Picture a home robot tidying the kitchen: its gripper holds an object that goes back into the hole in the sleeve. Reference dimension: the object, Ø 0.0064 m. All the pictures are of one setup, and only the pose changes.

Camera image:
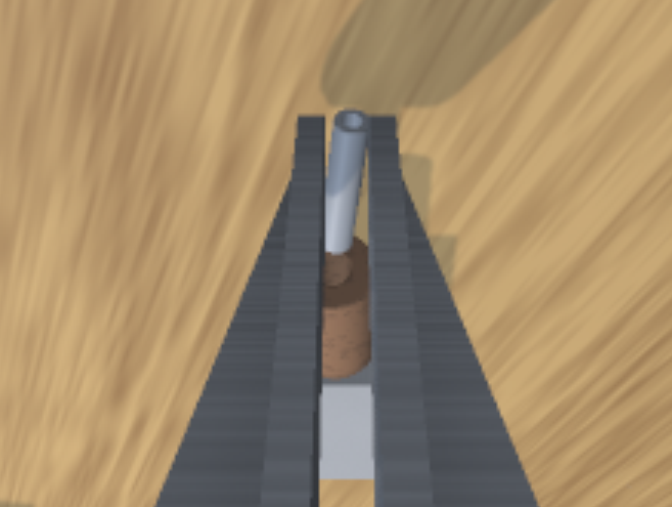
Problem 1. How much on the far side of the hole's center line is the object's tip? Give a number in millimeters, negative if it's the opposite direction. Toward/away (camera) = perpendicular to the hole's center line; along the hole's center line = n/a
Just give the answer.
1.4
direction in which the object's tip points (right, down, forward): [-0.11, 0.74, 0.66]

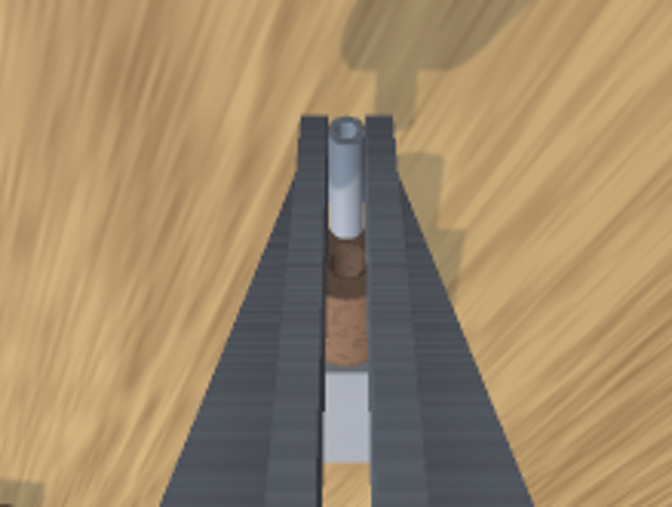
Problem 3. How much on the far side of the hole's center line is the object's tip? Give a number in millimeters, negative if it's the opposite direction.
0.1
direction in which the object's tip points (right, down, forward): [0.00, 0.60, 0.80]

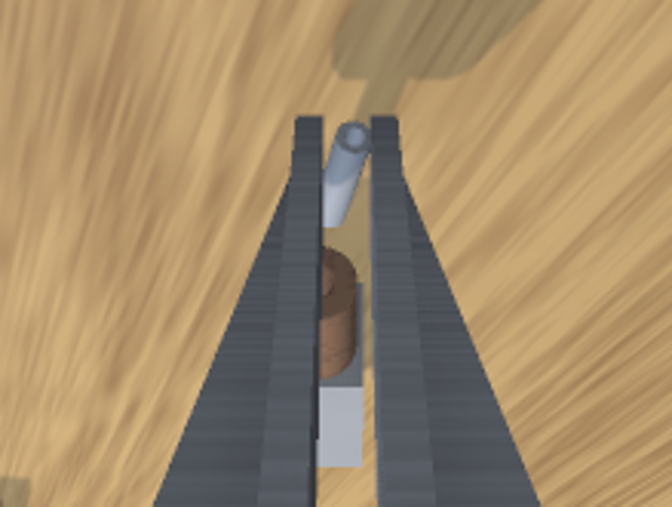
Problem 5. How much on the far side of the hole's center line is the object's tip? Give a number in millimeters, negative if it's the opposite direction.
3.4
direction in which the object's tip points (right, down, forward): [-0.16, 0.49, 0.86]

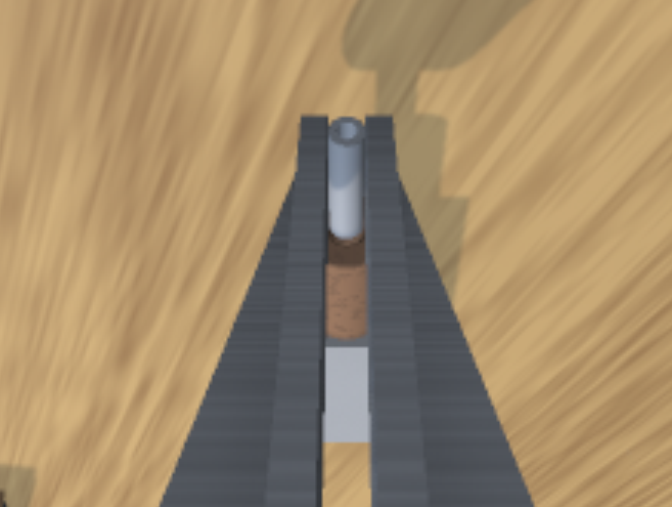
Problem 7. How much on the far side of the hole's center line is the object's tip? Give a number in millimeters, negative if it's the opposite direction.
-0.1
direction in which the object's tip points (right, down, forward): [0.00, 0.59, 0.81]

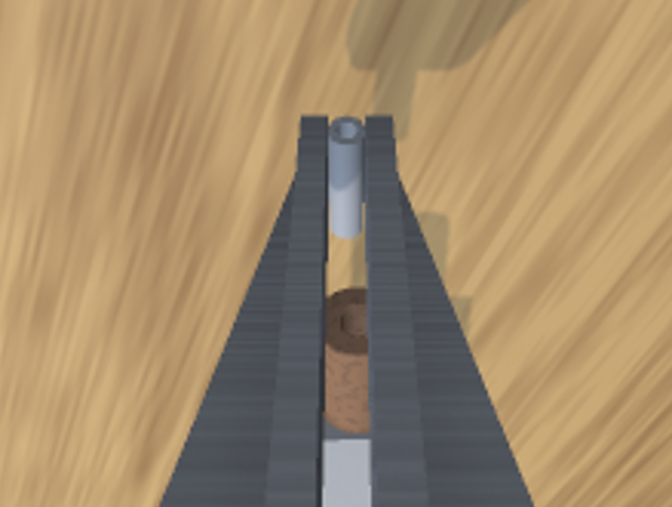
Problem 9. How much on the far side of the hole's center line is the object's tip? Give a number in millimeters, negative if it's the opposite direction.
2.0
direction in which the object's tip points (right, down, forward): [0.00, 0.60, 0.80]

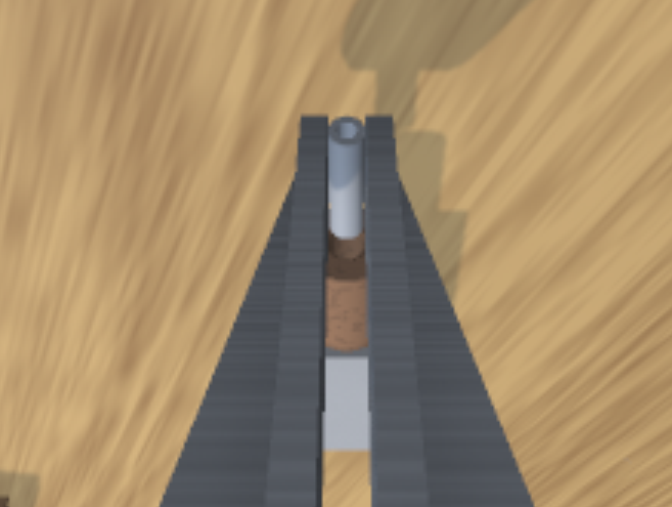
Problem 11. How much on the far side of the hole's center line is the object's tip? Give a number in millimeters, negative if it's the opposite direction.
0.0
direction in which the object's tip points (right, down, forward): [0.00, 0.60, 0.80]
